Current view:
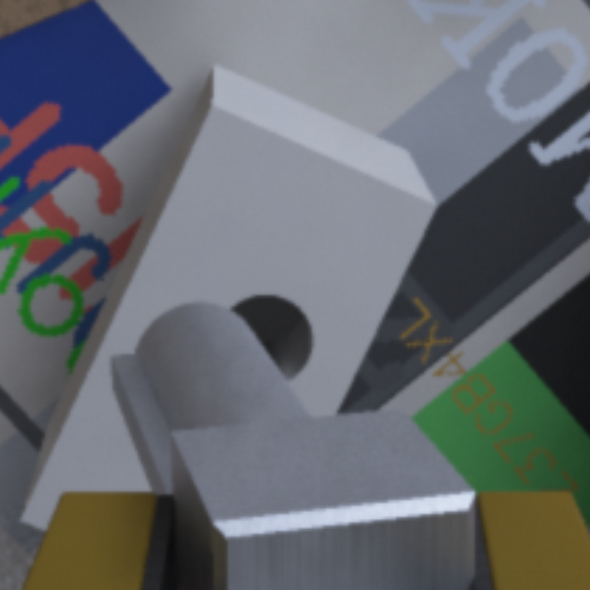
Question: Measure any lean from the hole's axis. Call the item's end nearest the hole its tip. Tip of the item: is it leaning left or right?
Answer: Left.

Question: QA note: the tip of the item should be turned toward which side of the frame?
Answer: Right

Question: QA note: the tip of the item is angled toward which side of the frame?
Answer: Left

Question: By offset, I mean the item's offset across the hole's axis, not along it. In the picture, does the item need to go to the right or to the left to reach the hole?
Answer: It needs to go to the right.

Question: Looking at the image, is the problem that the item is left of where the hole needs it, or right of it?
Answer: It's left of it.

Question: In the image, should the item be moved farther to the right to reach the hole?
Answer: Yes

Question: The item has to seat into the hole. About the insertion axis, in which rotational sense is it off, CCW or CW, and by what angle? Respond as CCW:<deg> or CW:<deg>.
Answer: CCW:25

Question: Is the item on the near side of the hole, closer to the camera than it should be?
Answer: Yes

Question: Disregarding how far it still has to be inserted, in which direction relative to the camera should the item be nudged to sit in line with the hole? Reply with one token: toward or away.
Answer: away
